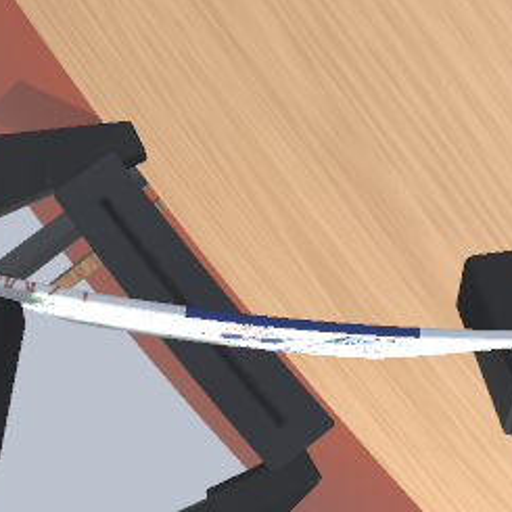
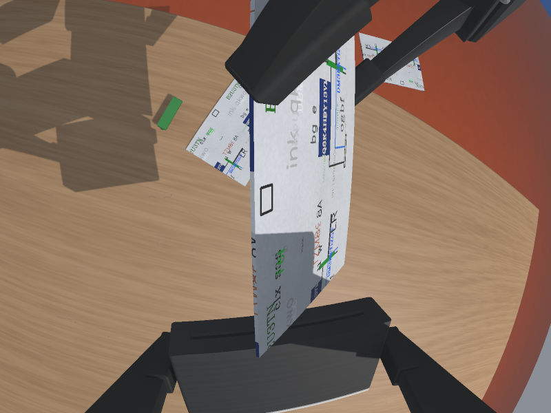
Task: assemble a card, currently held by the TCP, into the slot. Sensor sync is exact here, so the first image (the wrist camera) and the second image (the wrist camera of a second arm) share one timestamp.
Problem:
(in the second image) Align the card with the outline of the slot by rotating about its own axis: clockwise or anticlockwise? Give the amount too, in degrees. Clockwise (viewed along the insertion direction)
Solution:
clockwise, 45°

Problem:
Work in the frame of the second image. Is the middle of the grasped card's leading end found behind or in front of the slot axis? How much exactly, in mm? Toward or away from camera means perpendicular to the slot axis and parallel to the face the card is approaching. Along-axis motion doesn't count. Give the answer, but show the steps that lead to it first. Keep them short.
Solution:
Tip at (311, 301), slot at (283, 327)
Gap along the axis ≈ 7.7 mm
Pushed straight in, it lands at (309, 321)
Its miss has a component of 7.4 px away from the viewer
Scale that way ≈ 2.09 px/mm
Offset = 7.4 / 2.09 = 3.5 mm
=> behind, 3.5 mm

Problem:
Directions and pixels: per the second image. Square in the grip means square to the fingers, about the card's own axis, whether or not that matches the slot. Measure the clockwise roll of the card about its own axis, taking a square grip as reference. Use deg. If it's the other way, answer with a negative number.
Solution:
9
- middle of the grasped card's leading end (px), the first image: (222, 342)
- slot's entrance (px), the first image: (189, 311)
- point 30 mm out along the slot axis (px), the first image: (186, 302)
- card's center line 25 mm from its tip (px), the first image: (226, 338)
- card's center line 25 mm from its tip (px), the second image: (316, 221)
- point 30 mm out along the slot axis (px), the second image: (286, 235)
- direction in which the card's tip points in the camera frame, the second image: [0.00, 0.96, 0.29]
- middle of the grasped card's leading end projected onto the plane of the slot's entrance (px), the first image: (221, 342)

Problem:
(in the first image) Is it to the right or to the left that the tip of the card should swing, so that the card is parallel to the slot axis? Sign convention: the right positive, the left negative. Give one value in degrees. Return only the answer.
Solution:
0

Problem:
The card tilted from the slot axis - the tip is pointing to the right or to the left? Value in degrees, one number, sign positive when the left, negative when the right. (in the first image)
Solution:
0

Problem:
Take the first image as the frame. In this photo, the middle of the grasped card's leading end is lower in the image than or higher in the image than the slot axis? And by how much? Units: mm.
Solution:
lower, 6.0 mm

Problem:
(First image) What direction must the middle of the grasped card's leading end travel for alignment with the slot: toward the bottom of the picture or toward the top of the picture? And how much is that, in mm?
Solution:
up, 6.0 mm
